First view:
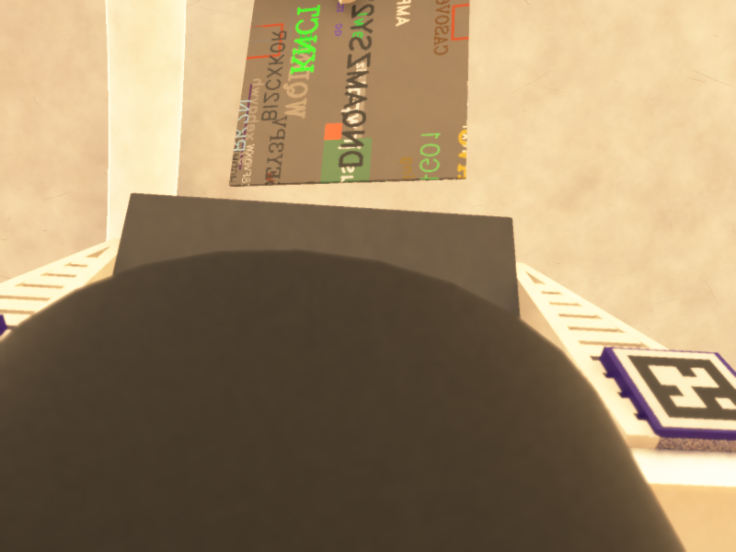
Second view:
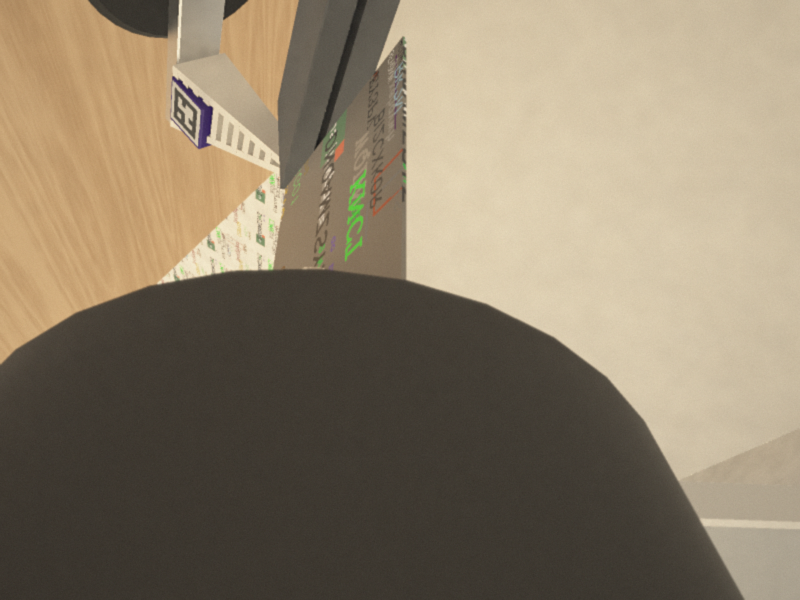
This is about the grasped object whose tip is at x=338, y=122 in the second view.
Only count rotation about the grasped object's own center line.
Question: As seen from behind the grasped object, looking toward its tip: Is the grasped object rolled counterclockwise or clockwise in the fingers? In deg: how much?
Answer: Clockwise, 30 degrees
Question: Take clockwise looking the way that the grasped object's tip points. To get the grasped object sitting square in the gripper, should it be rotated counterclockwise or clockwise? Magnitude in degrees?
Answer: Counterclockwise, 30 degrees
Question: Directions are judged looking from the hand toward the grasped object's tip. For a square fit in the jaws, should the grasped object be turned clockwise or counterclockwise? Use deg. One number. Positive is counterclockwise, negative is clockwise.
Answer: 30
